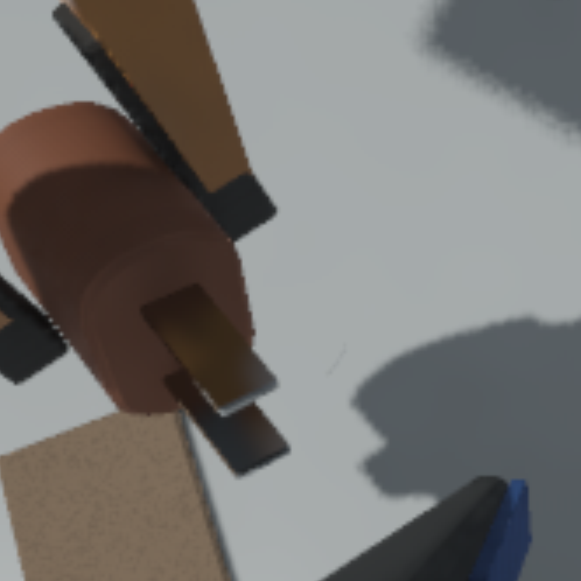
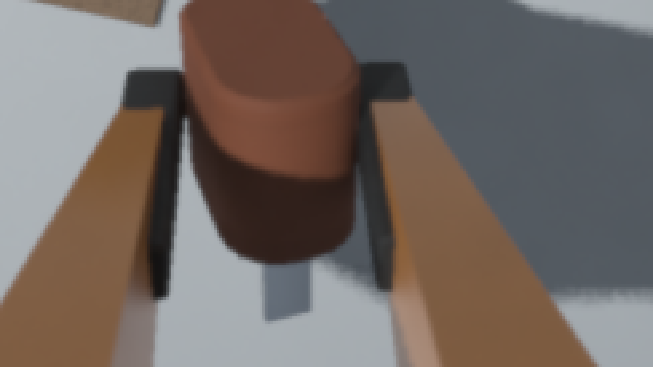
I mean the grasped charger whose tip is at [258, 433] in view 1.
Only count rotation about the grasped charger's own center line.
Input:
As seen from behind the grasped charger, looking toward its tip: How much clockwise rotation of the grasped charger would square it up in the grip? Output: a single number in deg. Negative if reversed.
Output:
16
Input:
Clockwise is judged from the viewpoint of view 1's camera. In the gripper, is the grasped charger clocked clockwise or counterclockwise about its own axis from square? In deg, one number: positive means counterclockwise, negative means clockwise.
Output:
-16
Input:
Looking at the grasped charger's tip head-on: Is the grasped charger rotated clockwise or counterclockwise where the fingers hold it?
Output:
clockwise
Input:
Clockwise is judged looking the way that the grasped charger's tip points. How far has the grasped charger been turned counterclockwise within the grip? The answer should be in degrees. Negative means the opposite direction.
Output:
16
